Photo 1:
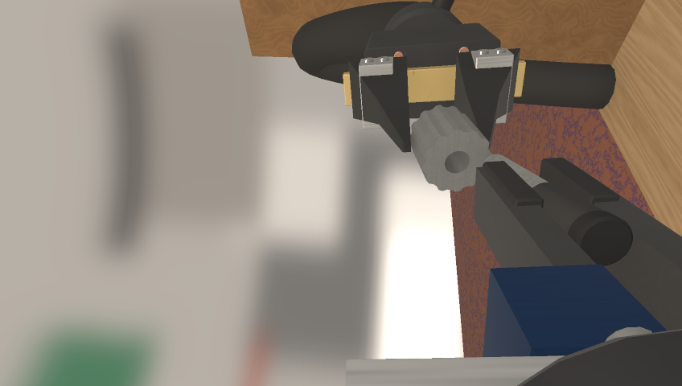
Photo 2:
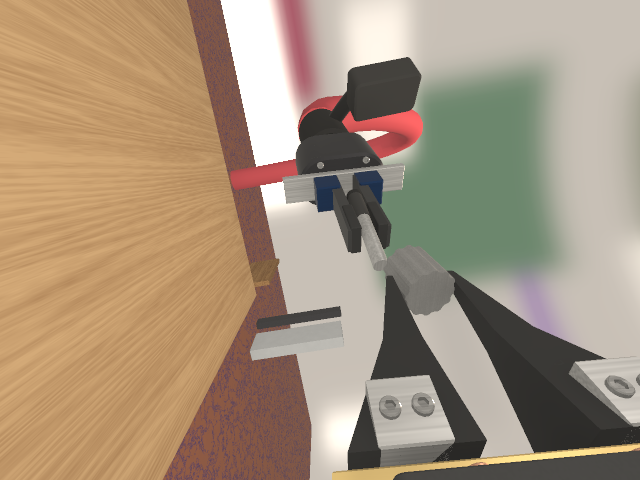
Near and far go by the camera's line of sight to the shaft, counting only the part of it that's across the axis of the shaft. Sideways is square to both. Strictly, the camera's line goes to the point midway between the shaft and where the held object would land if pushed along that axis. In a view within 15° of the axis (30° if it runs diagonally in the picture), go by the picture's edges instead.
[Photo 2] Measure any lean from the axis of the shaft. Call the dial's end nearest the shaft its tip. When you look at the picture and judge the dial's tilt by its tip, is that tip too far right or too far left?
The tip is too far left.
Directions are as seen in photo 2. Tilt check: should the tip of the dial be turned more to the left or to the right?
right
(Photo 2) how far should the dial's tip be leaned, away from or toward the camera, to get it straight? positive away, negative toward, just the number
-13°
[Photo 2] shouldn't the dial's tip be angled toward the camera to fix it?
yes
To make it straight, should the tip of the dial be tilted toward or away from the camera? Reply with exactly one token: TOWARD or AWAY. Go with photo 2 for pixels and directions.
TOWARD
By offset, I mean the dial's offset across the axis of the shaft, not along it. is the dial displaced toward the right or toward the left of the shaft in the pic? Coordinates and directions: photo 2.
toward the right
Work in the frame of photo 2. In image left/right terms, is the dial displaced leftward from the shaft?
No
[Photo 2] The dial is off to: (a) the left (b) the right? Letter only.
b
